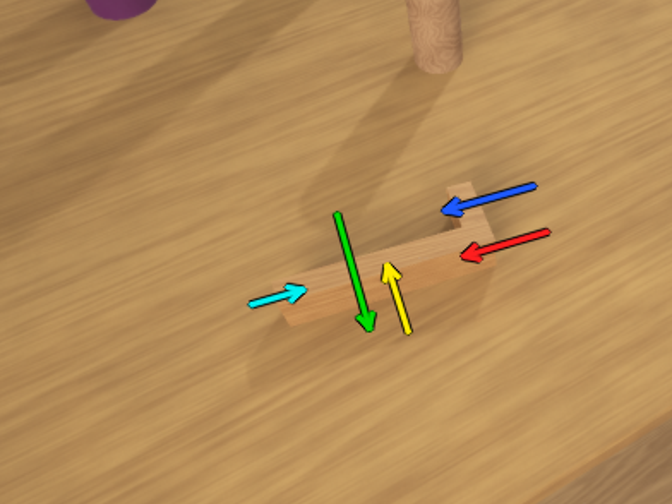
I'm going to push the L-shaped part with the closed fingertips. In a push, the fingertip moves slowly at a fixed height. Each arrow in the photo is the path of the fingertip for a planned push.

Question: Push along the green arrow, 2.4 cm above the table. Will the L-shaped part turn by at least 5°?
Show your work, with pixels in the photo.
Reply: The push goes from [337, 214] to [369, 328].
In the photo, it goes mostly down.
The center of mass is at [406, 261]. Projected to the push's height, it's at [404, 252].
The push's line passes left of the center of mass.
Pushing down, left of the center of mass, turns it counterclockwise.
Answer: Yes
